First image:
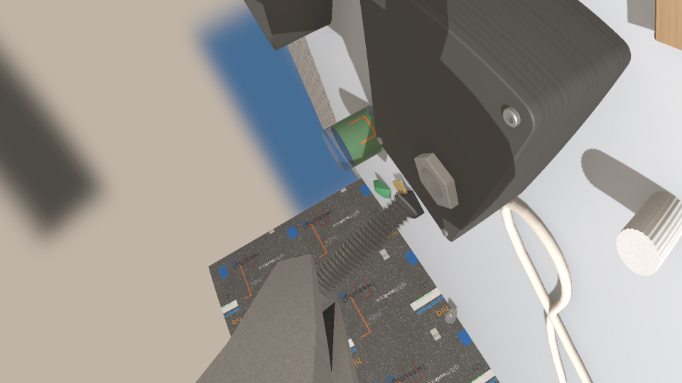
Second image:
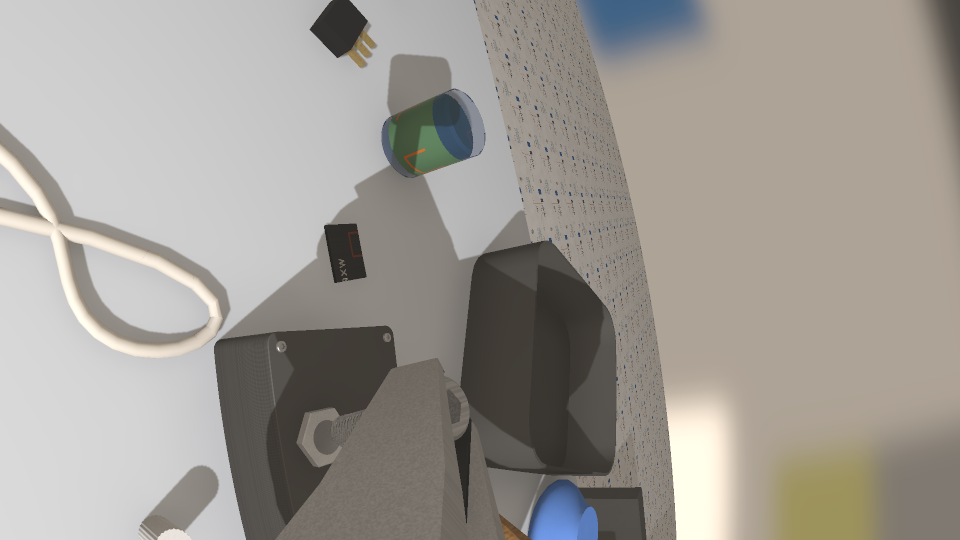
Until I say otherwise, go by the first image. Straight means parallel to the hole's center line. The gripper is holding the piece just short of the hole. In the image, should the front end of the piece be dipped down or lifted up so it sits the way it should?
down
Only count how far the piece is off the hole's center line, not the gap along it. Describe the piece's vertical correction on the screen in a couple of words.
Move it up
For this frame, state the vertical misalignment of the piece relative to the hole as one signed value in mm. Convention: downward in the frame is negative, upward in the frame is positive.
-2 mm
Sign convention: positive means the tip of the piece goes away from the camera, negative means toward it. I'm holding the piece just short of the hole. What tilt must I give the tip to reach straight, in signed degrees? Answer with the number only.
9
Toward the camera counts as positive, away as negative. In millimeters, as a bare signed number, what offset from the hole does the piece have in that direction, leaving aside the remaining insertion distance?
-3
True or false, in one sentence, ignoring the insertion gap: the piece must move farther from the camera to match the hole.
False, it must not move farther from the camera.
